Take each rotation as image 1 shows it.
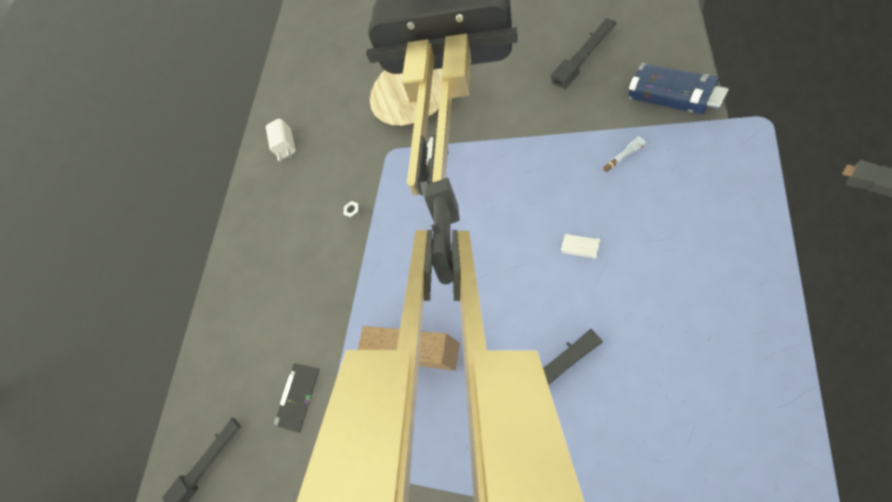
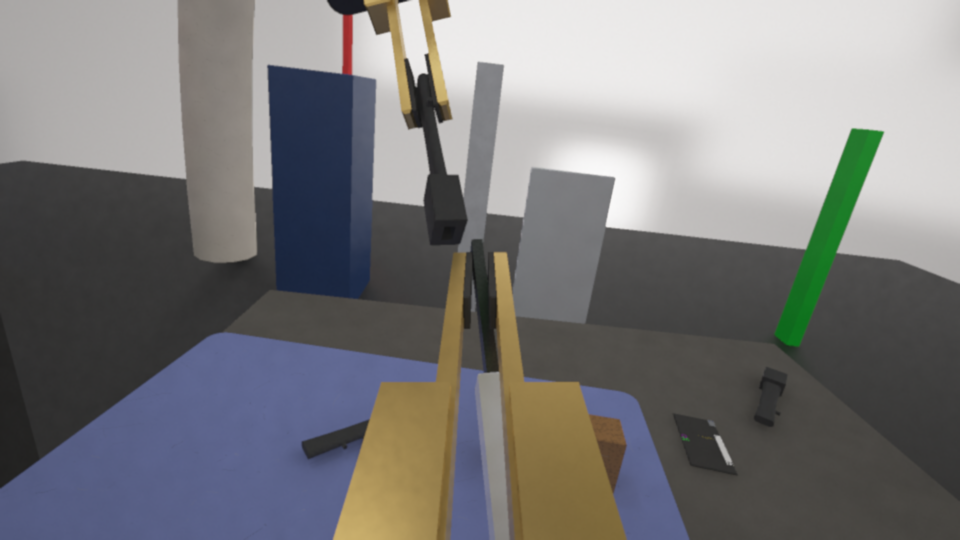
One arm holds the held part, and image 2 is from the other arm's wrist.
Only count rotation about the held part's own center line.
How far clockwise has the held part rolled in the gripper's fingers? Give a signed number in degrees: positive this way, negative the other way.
-20
